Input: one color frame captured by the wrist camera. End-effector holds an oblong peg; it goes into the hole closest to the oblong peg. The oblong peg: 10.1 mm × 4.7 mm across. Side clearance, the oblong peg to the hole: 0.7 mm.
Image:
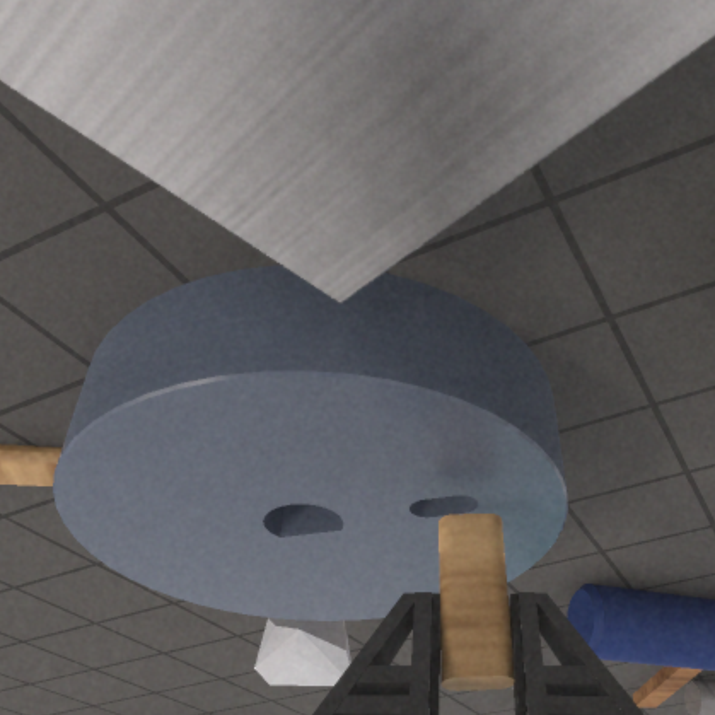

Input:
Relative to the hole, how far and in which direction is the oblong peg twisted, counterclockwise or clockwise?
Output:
It's twisted 10° clockwise.
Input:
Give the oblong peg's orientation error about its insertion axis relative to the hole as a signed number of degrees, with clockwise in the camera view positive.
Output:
10°
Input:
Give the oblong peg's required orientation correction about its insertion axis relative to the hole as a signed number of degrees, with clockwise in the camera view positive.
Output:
-10°
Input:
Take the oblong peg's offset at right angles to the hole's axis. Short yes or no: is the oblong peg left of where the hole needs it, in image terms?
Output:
No
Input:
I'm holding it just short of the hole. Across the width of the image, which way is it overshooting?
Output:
To the right.
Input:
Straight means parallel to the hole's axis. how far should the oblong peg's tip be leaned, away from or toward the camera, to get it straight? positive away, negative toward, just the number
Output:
-4°
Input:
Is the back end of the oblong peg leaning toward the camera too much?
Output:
Yes
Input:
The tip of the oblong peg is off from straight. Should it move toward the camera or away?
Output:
toward
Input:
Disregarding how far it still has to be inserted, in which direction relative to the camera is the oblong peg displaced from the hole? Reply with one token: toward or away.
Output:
toward
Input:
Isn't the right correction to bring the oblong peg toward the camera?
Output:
No
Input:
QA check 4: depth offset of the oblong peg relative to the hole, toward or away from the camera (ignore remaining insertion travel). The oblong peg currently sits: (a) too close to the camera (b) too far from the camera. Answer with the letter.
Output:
a
